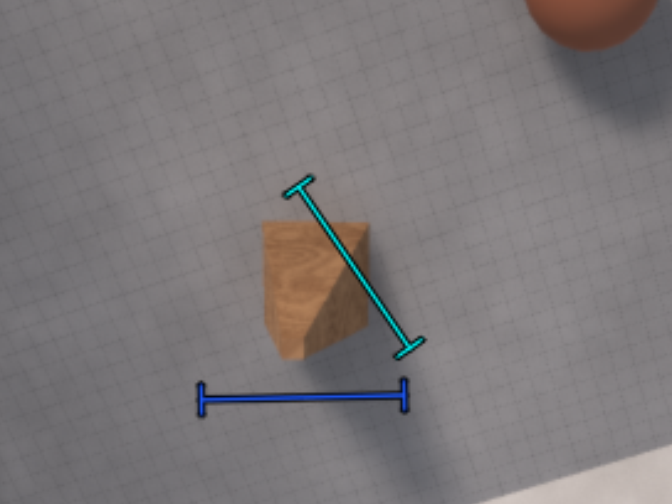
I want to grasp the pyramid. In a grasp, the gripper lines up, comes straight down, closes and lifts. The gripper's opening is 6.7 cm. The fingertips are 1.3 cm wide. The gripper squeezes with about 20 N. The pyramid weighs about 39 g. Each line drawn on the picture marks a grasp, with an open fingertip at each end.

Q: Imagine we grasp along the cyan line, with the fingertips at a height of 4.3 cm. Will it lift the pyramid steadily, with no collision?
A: No.
